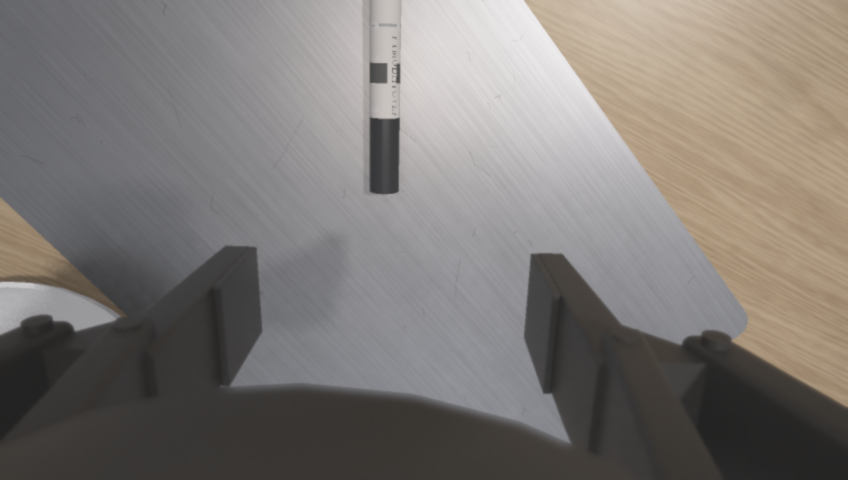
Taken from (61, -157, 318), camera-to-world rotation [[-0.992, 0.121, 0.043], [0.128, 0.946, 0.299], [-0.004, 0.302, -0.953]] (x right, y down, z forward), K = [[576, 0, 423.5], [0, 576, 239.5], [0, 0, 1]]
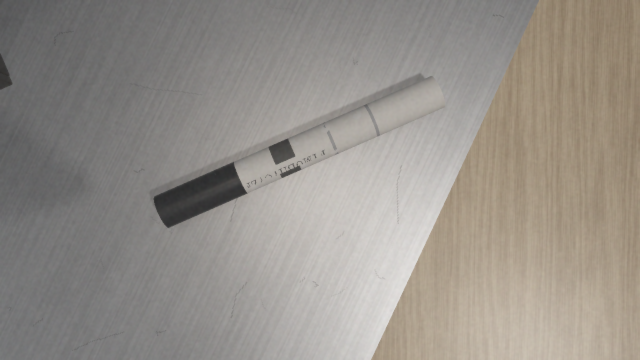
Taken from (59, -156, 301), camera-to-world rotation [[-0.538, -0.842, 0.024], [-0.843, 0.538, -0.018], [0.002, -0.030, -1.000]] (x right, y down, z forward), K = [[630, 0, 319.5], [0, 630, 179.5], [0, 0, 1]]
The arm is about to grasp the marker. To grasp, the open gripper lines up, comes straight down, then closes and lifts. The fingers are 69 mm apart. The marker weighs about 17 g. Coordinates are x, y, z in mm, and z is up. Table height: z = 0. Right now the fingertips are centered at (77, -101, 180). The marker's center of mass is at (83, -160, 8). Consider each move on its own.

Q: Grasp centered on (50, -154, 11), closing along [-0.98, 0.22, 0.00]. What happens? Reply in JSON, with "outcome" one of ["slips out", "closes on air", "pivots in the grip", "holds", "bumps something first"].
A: {"outcome": "bumps something first"}

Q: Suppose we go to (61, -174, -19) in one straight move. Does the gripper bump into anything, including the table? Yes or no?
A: Yes

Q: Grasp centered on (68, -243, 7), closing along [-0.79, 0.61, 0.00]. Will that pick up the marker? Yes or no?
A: No

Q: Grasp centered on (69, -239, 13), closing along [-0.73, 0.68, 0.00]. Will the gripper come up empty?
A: Yes.

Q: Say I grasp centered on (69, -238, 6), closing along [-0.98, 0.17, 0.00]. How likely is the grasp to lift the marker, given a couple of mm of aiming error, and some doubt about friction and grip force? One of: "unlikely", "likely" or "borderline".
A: likely

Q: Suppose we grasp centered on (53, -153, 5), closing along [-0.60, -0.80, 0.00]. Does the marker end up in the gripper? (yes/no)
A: no

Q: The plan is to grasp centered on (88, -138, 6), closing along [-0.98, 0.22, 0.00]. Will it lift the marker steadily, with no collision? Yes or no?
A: Yes

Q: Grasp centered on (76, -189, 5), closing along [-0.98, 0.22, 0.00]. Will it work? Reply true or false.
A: true

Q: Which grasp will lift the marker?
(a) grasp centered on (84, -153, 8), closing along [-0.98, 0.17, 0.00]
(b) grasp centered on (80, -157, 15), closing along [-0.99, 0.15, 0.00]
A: (a)

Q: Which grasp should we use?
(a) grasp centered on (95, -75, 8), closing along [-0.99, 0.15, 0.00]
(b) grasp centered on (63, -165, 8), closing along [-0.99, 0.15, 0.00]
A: (b)

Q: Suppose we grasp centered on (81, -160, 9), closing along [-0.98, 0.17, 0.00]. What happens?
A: It's held firmly, and lifts cleanly.
